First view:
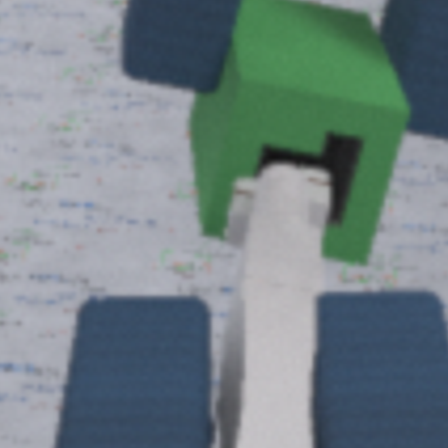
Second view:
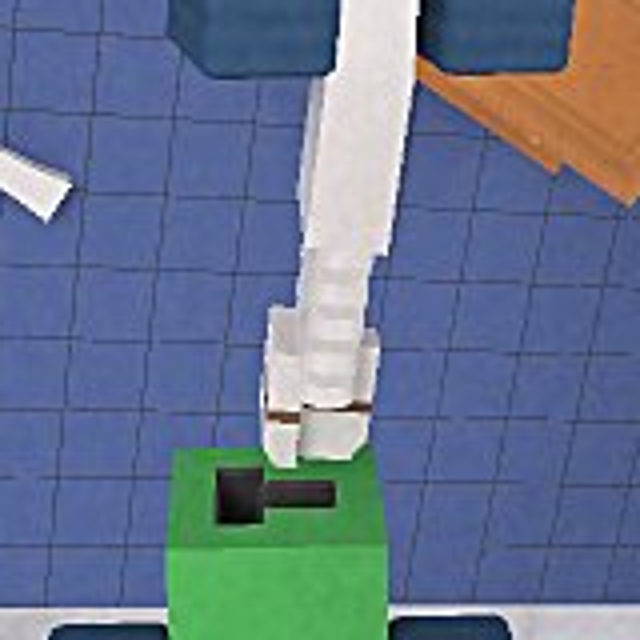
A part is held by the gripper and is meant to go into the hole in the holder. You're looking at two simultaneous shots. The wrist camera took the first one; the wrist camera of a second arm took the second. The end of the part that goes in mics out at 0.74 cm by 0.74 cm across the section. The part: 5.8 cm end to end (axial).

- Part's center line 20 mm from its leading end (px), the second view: [345, 191]
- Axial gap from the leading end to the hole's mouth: 2.8 mm
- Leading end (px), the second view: [309, 449]
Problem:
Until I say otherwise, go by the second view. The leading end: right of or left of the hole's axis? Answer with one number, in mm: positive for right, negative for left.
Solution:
+2.5
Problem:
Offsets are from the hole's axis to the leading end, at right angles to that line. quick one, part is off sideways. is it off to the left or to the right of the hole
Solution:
to the right
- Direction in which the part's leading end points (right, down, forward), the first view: [0.04, -0.15, 0.99]
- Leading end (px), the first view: [276, 196]
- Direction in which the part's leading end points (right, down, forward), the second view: [-0.11, 0.93, 0.36]
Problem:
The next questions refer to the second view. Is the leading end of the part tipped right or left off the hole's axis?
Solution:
Left
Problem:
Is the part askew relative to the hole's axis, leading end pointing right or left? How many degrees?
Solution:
8° left
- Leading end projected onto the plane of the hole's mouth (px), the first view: [273, 181]
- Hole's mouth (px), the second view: [275, 494]
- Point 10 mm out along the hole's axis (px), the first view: [318, 228]
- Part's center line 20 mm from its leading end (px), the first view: [271, 293]
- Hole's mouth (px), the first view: [305, 174]
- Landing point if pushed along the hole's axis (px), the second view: [310, 485]
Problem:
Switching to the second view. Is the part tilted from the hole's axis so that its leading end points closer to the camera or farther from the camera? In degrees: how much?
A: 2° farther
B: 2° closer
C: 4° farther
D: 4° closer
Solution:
C
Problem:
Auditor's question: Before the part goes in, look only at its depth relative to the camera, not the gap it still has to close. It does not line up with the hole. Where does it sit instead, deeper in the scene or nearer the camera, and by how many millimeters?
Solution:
Deeper in the scene, 1.3 mm
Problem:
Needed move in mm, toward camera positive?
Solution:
1.3 mm
